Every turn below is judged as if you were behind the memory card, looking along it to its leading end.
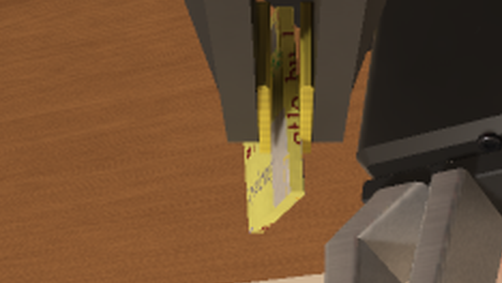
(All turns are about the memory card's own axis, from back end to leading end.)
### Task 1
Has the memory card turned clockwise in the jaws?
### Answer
no
